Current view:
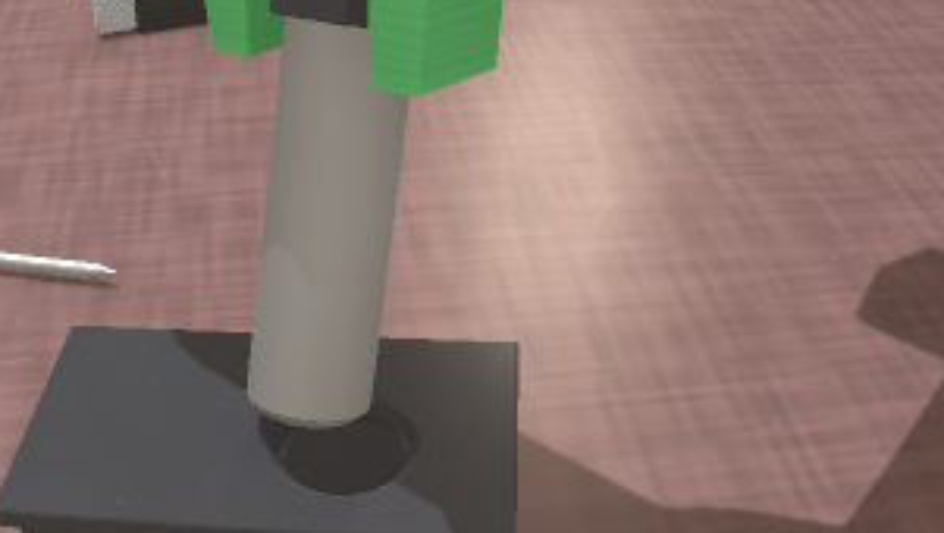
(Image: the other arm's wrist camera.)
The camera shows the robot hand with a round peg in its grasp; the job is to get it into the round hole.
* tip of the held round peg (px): (307, 408)
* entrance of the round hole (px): (344, 444)
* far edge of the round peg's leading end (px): (304, 391)
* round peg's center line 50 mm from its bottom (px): (341, 111)
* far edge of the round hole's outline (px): (341, 404)
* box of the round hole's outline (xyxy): [280, 404, 408, 487]
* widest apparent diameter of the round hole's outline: 128 px
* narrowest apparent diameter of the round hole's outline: 83 px
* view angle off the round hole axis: 49°
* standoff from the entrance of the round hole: 3.0 mm
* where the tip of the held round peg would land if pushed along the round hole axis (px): (308, 422)
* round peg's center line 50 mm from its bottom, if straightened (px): (291, 141)

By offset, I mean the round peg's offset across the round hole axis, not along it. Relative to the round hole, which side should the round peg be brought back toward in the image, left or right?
Right

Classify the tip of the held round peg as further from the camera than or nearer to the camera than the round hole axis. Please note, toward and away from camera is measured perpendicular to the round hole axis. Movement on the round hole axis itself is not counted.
further

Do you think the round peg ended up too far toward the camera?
No

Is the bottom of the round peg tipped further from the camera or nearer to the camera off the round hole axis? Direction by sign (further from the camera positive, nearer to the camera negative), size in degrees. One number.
-18

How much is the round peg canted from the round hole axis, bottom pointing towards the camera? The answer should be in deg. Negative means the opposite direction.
18

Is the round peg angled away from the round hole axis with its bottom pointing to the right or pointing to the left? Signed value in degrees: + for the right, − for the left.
-9

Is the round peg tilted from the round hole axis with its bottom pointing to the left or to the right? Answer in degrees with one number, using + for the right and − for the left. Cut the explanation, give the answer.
-9
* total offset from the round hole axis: 8.5 mm
